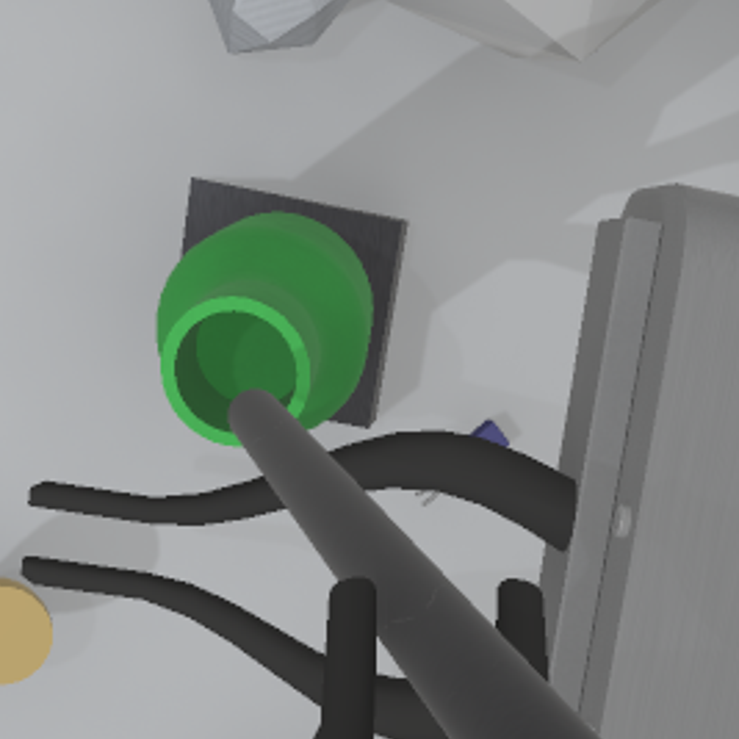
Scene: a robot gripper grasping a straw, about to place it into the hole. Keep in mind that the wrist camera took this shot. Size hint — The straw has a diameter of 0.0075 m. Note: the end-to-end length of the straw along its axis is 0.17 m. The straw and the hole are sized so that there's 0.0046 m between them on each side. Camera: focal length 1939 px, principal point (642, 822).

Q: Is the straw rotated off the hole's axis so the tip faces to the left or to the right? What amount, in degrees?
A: left, 10.3 deg
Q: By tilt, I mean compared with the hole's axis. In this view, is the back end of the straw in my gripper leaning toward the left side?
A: No
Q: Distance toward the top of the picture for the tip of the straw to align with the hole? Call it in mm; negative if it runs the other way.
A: 4.8
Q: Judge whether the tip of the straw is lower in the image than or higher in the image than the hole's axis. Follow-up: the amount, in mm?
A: lower, 4.8 mm
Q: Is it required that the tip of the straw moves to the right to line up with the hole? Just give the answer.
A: no
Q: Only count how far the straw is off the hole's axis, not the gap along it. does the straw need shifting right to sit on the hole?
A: no
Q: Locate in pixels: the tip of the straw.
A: (255, 416)
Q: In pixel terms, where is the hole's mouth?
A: (235, 372)
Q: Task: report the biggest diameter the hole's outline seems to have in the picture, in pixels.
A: 126 px
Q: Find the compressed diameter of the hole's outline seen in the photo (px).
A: 118 px
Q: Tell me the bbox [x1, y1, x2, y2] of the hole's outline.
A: [174, 310, 296, 433]
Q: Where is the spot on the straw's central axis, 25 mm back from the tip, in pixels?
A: (278, 444)
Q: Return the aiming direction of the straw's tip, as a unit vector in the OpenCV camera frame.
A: [-0.29, -0.32, 0.90]
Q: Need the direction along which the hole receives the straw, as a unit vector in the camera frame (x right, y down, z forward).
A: [-0.11, -0.33, 0.94]
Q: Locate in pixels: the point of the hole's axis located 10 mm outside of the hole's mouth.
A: (229, 381)
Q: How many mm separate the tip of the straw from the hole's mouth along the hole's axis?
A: Can't tell exactly when looking along the axis: about 2 to 31 mm. A look from the side would help.
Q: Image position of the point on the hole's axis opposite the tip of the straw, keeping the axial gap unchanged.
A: (230, 380)
